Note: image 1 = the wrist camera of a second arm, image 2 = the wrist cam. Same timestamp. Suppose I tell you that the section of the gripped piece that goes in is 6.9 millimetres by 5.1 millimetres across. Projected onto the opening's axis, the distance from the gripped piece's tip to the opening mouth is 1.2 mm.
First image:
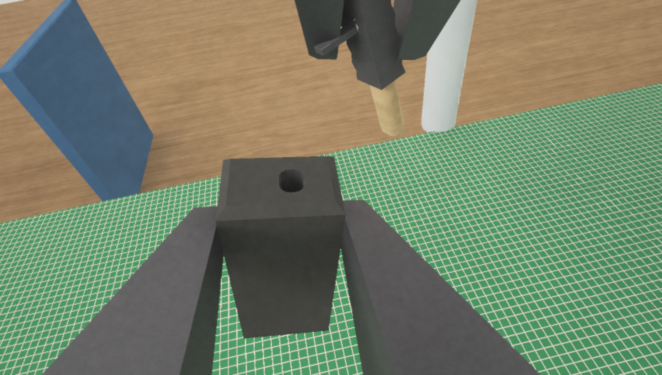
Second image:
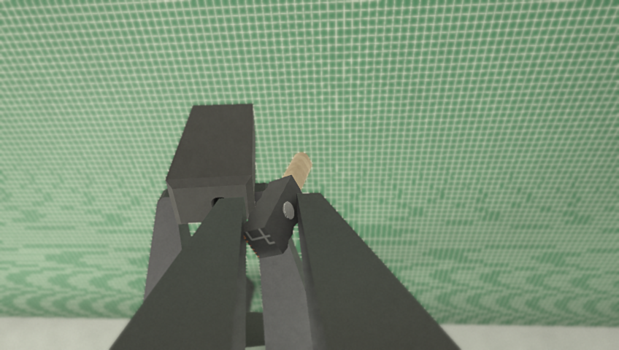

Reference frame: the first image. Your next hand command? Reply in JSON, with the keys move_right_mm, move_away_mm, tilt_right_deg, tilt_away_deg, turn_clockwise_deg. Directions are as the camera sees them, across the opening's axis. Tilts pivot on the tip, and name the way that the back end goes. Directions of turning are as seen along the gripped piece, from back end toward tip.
{"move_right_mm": -24.1, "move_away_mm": -24.1, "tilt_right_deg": 21, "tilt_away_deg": 5, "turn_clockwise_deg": 29}
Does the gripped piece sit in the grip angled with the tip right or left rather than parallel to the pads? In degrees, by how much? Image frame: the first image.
Right, 21°
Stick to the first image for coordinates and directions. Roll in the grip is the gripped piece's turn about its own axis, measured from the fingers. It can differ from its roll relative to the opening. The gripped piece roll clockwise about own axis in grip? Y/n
No
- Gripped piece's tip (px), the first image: (393, 129)
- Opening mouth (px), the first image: (291, 180)
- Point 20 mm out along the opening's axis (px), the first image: (290, 107)
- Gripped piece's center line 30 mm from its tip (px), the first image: (368, 25)
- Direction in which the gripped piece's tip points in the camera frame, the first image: [0.30, 0.65, 0.70]
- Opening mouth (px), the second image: (220, 205)
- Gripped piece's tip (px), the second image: (303, 160)
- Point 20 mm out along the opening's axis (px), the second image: (214, 248)
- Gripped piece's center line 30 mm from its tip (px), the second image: (273, 220)
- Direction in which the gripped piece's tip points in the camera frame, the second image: [0.25, -0.55, 0.80]
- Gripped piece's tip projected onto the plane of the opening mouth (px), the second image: (303, 158)
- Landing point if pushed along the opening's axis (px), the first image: (392, 132)
